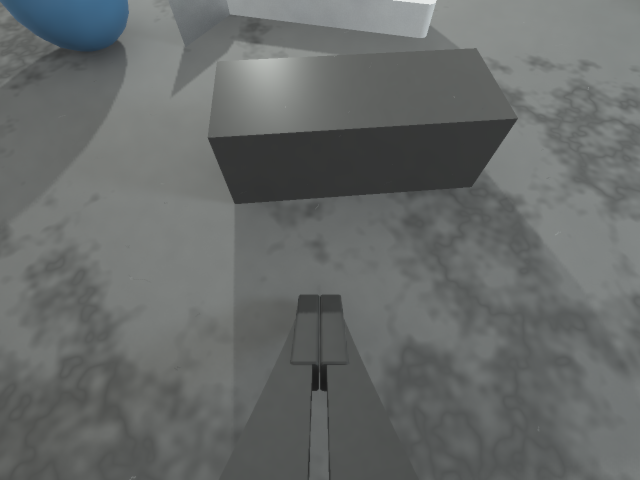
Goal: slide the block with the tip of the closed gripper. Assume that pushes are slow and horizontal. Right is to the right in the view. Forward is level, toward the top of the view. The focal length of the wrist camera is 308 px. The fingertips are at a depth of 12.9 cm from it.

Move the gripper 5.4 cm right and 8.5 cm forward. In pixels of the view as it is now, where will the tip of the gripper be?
[416, 155]

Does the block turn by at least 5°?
Yes.
